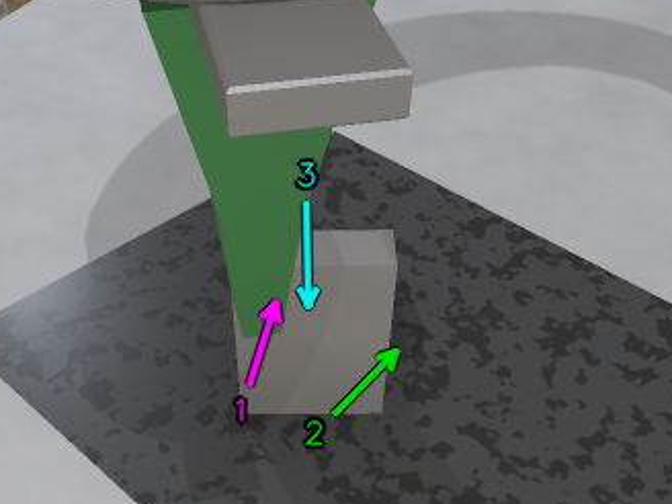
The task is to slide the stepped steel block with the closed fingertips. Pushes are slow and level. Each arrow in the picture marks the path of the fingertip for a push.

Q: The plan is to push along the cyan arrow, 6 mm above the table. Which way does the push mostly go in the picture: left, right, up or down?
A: down

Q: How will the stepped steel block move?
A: It slides along with almost no turn.
